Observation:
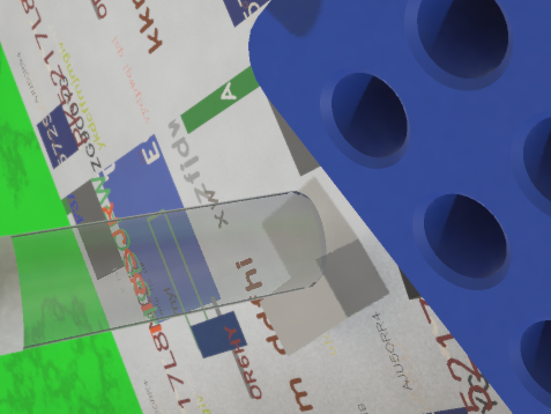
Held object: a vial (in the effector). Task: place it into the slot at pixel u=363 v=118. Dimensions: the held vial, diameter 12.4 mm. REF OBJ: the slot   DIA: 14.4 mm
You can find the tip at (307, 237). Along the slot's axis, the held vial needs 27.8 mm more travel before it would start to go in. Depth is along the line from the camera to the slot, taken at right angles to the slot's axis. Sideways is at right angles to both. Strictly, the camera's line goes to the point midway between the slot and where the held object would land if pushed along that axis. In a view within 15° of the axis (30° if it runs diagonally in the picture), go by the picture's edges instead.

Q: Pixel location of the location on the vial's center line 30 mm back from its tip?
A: (62, 283)
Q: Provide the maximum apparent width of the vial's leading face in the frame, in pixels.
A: 88 px
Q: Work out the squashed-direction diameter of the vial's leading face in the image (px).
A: 33 px
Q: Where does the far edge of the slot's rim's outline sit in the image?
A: (337, 138)
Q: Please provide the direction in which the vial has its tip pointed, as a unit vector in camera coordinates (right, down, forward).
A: [0.89, -0.08, 0.45]
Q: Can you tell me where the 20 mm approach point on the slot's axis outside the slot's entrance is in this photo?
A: (281, 173)
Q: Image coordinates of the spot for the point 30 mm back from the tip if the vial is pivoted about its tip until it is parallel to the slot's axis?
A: (126, 378)
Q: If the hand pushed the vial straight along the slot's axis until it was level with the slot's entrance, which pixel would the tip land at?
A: (420, 150)
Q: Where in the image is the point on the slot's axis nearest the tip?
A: (244, 197)
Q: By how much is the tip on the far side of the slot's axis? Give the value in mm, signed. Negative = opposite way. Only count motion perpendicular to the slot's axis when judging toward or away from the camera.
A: -5.8
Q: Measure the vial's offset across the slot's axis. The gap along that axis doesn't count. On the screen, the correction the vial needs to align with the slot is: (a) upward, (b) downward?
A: (a) upward
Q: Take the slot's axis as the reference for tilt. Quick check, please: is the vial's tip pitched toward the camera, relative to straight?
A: Yes
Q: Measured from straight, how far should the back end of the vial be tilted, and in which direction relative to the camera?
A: 16°, toward the camera
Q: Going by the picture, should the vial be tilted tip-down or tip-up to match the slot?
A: tip-up
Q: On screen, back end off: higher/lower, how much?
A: Higher, 24°
